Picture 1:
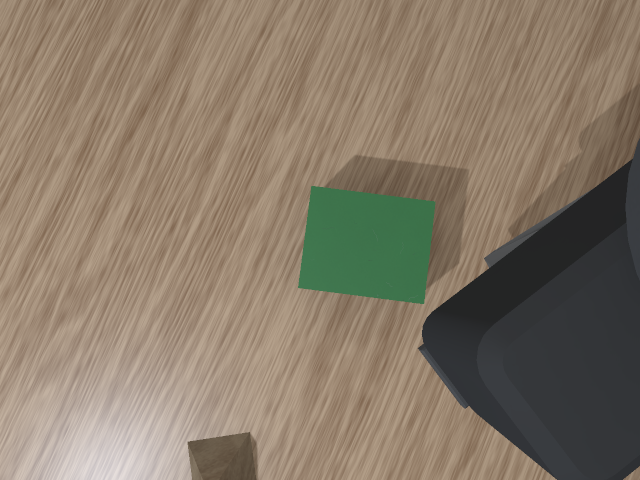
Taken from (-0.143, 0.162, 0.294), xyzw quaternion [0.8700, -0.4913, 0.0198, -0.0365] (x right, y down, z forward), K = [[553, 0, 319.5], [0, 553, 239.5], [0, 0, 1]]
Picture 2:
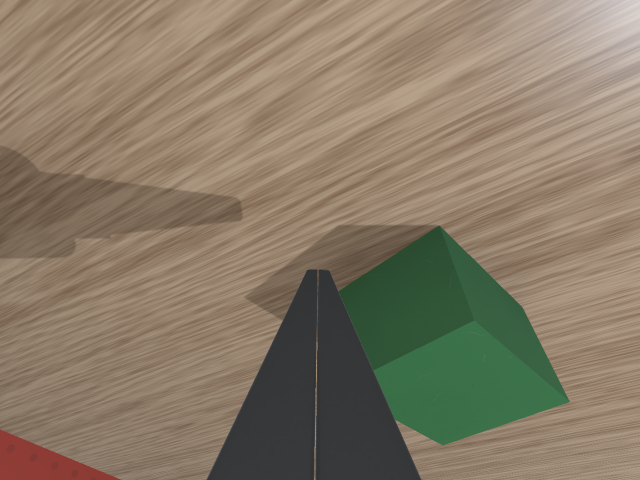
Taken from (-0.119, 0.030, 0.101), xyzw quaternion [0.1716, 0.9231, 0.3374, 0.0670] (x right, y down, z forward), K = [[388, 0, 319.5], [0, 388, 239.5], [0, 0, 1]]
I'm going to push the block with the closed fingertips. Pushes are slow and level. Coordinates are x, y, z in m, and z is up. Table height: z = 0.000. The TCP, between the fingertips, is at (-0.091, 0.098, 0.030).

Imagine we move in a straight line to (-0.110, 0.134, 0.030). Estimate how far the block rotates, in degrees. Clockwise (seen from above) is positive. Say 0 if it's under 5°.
0

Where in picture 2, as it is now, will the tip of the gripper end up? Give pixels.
(418, 339)

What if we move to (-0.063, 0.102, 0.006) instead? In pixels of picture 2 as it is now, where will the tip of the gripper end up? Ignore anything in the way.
(243, 256)

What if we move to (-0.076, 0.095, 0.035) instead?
(258, 299)
